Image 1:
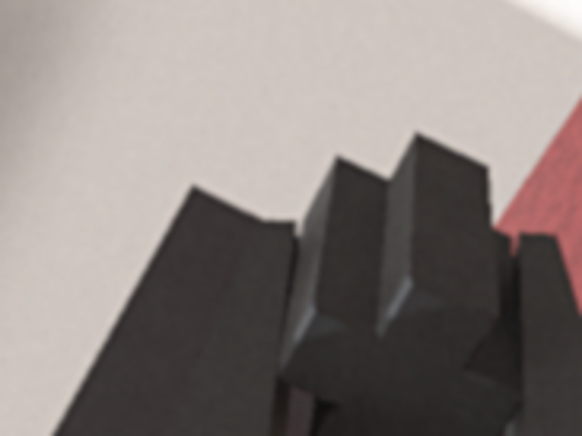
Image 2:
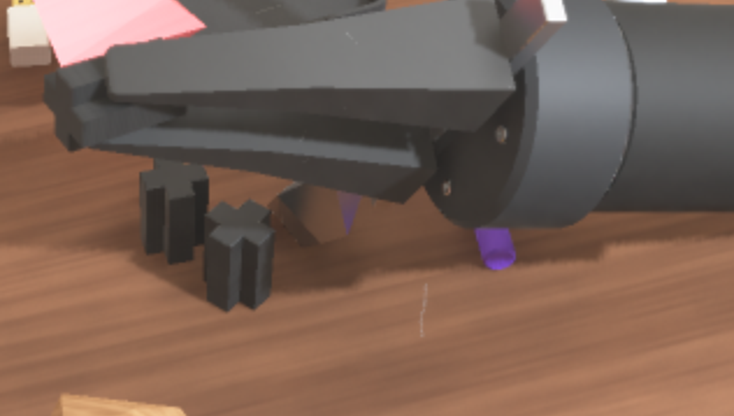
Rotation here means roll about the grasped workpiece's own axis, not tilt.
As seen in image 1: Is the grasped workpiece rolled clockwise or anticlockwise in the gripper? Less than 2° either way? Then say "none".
clockwise
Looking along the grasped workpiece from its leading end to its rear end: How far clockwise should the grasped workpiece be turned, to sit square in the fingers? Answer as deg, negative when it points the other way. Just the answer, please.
+24
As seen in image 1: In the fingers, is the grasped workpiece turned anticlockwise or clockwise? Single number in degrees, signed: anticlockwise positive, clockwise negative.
-24
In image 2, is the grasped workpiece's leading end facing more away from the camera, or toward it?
toward
